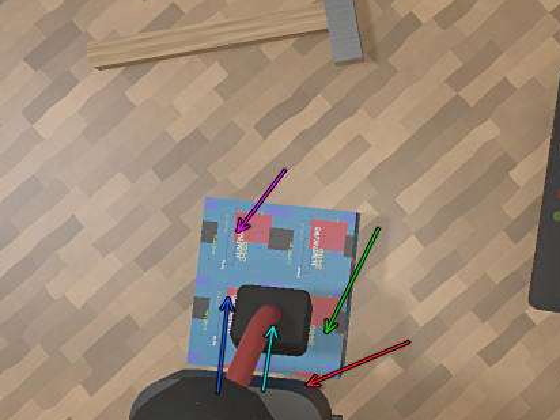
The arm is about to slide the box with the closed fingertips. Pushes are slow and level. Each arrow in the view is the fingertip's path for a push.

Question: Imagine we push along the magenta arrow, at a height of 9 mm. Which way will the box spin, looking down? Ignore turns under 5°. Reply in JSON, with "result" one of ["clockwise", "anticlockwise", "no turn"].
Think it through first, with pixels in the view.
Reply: The push goes from (284, 170) to (237, 231).
In the view, it goes mostly down.
The center of mass is at (276, 286).
The push's line passes left of the center of mass.
Pushing down, left of the center of mass, turns it counterclockwise.
Answer: {"result": "anticlockwise"}
